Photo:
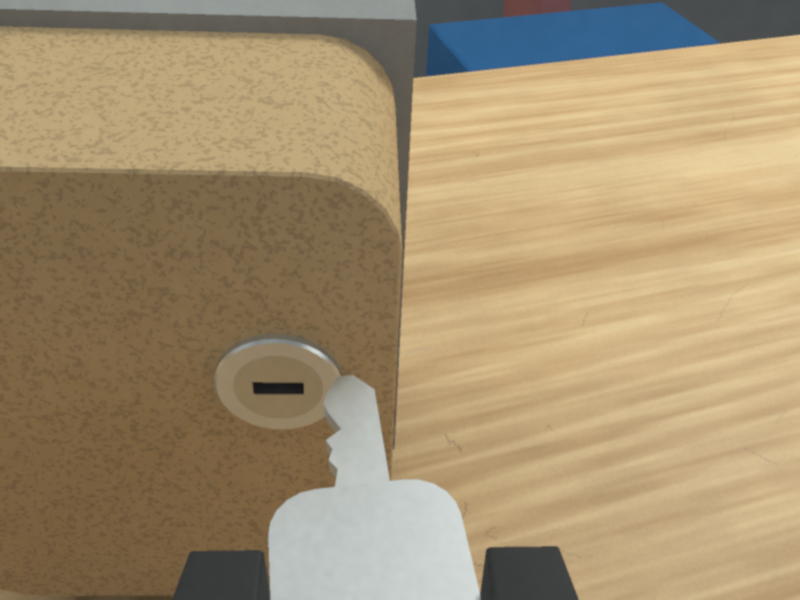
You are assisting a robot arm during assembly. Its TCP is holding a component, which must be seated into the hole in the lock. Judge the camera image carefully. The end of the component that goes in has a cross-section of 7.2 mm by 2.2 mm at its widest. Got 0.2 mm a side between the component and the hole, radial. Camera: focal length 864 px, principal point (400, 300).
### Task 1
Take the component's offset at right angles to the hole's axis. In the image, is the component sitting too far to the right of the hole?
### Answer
Yes
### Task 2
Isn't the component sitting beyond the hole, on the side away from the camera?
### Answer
No
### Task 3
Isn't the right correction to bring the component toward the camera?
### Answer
No
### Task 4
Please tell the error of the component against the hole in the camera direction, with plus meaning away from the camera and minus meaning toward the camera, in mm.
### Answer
-9 mm
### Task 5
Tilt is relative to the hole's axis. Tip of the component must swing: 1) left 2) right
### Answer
2
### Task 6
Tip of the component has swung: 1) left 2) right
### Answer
1
